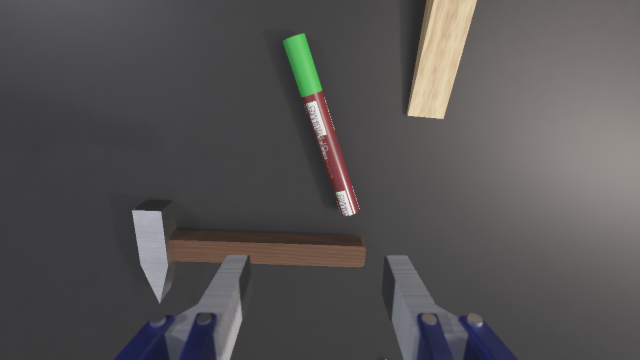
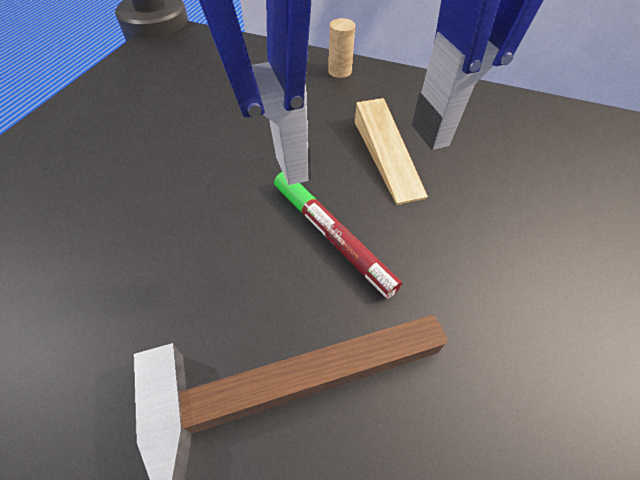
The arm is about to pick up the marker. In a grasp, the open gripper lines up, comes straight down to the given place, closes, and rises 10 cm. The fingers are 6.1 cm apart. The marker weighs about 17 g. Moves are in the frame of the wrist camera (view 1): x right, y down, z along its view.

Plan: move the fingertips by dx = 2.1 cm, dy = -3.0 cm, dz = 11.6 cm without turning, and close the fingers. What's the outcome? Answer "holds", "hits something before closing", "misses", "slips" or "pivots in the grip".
holds
